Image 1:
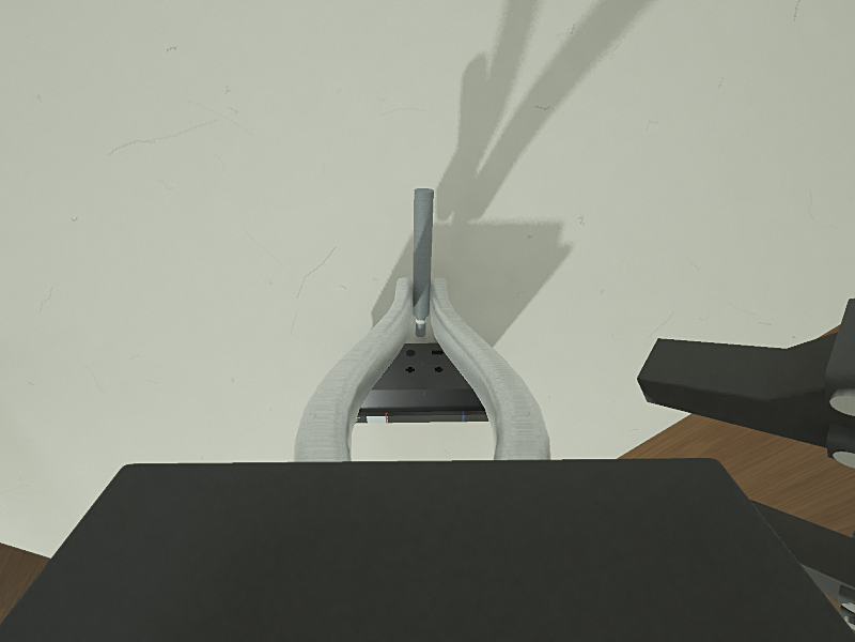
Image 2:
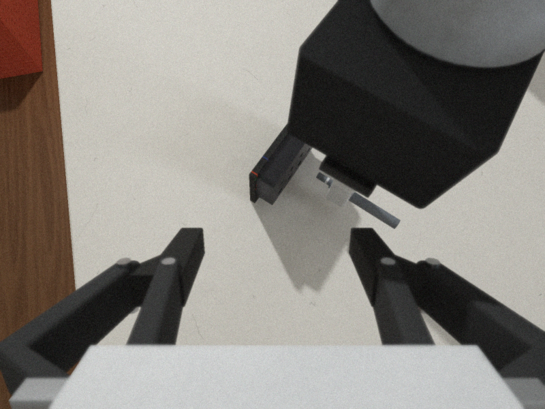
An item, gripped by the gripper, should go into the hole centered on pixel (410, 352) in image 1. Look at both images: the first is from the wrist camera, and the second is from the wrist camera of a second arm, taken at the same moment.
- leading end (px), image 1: [420, 334]
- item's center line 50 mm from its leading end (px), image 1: [423, 227]
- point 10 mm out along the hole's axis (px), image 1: [410, 336]
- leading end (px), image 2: [317, 174]
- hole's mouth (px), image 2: [299, 163]
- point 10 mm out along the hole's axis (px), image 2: [310, 170]
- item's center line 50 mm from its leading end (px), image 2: [379, 213]
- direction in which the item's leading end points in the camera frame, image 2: [-0.82, -0.54, 0.16]
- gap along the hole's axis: 17 mm
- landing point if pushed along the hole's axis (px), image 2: [297, 162]
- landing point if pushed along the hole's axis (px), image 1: [420, 364]
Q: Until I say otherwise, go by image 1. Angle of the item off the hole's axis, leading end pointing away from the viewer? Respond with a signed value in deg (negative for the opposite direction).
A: 0.1
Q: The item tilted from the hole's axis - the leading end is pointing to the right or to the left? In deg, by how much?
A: left, 1.5°
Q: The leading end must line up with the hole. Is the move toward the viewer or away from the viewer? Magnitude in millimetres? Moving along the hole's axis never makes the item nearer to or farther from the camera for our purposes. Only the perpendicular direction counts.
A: away, 9 mm
